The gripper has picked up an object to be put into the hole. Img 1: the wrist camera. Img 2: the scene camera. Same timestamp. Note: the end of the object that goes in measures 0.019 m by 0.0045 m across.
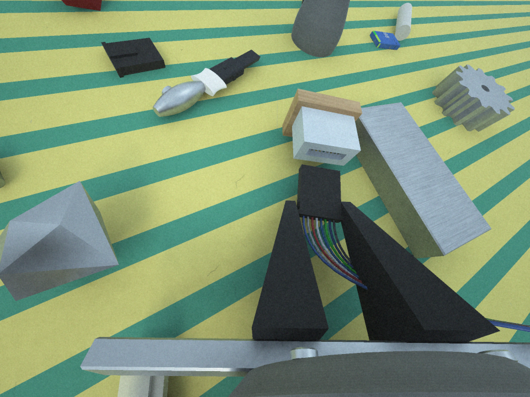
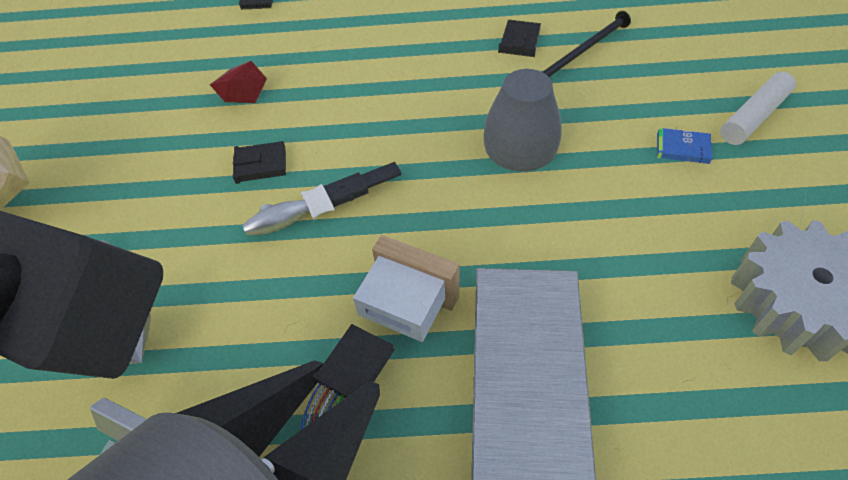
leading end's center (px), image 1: [319, 169]
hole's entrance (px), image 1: [325, 154]
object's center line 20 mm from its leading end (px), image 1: [318, 208]
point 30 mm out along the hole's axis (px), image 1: [333, 213]
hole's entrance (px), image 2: [387, 320]
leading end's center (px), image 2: [373, 336]
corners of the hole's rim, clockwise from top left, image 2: [364, 307], [410, 326], [411, 332], [366, 314]
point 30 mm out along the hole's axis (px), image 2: [348, 389]
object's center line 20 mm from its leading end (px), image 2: [343, 380]
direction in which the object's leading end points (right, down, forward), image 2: [0.51, -0.74, 0.44]
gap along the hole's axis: 7.2 mm
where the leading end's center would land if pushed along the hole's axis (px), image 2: [382, 320]
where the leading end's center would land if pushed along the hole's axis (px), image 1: [317, 157]
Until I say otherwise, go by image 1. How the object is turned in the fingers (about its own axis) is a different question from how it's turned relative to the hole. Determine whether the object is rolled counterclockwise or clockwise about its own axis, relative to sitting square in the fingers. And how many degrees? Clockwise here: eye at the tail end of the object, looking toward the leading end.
clockwise, 7 degrees
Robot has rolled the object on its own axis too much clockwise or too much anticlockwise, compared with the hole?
anticlockwise
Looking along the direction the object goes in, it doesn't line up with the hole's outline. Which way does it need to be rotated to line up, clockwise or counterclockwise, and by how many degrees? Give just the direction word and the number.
clockwise 4
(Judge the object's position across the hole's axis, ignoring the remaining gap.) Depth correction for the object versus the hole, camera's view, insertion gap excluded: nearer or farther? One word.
nearer
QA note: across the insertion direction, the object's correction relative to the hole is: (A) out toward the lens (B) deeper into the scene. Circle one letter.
A
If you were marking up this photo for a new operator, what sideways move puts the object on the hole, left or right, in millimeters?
Right, 3.9 mm
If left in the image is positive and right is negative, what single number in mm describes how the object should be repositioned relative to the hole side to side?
-3.9 mm
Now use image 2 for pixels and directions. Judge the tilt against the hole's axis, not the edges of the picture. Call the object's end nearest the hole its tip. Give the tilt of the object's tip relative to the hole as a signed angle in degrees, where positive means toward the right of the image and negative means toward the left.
+4°
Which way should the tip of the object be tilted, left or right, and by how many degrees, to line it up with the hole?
Left, 4 degrees
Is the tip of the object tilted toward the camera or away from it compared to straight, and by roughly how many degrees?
Toward the camera, 4°
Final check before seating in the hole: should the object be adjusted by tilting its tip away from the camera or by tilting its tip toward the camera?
It should be adjusted by tilting its tip 4° away from the camera.
